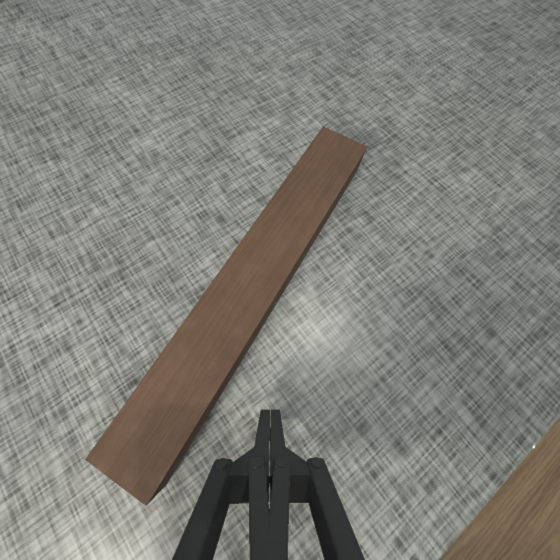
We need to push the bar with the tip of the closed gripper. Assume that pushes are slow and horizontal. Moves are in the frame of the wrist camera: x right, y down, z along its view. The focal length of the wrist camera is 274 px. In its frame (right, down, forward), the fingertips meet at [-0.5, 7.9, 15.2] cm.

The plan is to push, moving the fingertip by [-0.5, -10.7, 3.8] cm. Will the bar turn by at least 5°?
No

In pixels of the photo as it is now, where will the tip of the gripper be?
[264, 238]
